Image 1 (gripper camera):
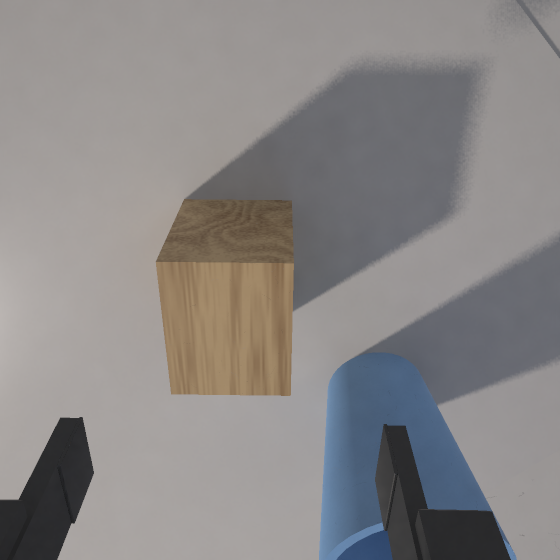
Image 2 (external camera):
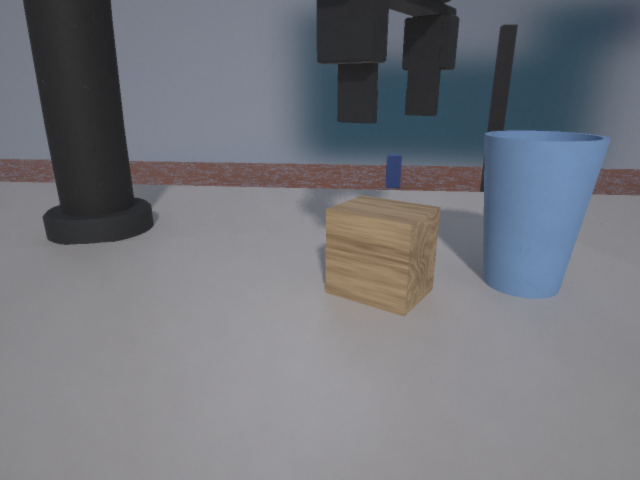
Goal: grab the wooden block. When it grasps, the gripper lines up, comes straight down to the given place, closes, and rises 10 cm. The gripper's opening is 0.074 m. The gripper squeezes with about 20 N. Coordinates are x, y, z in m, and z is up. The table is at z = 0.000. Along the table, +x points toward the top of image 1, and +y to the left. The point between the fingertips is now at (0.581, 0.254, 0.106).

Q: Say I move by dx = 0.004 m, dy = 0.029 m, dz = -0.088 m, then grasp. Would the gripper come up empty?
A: Yes

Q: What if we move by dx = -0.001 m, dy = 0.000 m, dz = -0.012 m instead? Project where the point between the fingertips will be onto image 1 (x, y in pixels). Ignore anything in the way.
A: (237, 417)
